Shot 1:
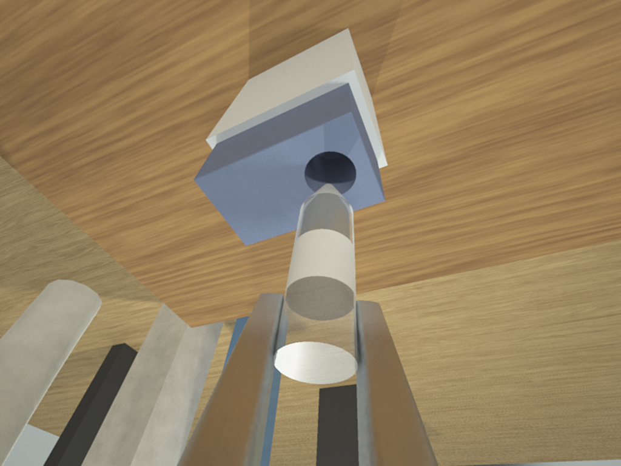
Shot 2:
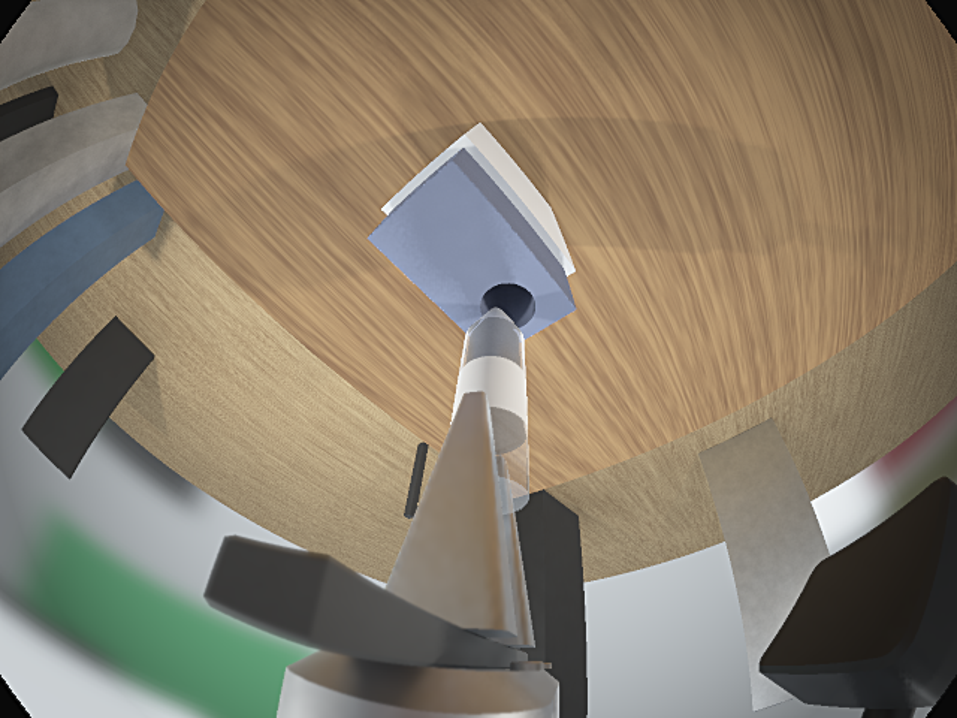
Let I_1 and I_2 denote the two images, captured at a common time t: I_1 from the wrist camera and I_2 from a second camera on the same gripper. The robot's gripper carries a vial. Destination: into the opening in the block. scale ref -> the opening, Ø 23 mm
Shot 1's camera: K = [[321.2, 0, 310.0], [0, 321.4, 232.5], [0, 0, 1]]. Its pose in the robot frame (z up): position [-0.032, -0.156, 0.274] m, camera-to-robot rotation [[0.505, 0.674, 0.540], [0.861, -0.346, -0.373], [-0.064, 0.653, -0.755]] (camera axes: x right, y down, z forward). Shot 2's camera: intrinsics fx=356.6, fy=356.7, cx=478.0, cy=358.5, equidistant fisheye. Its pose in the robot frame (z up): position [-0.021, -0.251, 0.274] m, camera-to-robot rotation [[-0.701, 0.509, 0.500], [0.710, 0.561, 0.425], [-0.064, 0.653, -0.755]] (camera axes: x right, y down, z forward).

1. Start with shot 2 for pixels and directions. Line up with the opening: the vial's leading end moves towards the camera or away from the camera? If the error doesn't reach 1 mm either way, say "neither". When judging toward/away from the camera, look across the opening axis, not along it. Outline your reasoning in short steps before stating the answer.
Shot 2: tip at (495, 313), opening at (507, 307)
Shot 1: tip at (328, 188), opening at (330, 175)
Let g be the gap along the axis, d the offset away from shot 2's camera, and s the offset to the right in shot 2
s ≈ -4.8 mm
In shot 2 it looks 2.3 mm out along the axis: 0.54 g + 0.84 d + 0.03 s = 2.3
In shot 1 it looks -0.6 mm across the axis (right is positive): 0.97 d + 0.25 s = -0.6
Solving: g = 3.6 mm, d = 0.6 mm
=> neither
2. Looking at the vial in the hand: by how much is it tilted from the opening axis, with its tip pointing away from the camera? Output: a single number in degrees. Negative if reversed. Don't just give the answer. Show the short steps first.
Tip at (495, 313)
50 mm back along its center line: (490, 404)
If it were straight, that would be at (491, 406)
The difference has a component of 2.1 px towards the camera
At about 2.23 px/mm, that's 2.1 / 2.23 = 0.9 mm
Its tail end leans asin(0.9 / 50) = 1° that way, so its tip points away from the camera
=> 1
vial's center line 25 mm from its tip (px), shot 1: (325, 224)
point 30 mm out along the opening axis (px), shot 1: (328, 216)
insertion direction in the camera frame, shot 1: [0.06, -0.65, 0.76]
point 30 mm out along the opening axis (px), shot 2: (508, 354)
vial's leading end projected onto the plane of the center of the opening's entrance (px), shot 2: (496, 308)
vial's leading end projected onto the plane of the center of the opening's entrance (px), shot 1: (328, 184)
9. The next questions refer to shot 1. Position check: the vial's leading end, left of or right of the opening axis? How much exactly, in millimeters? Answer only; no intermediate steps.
0.6 mm left
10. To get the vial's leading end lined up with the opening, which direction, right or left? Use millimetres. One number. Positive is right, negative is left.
0.6
